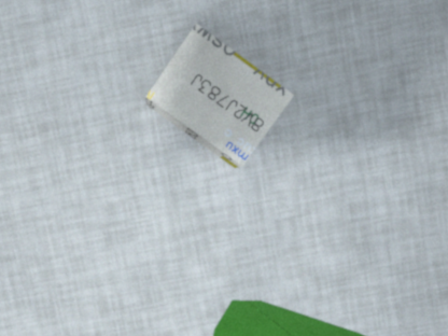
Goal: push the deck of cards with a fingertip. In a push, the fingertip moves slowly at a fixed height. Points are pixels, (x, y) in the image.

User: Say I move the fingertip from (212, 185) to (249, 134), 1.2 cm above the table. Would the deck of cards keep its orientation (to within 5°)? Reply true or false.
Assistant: false
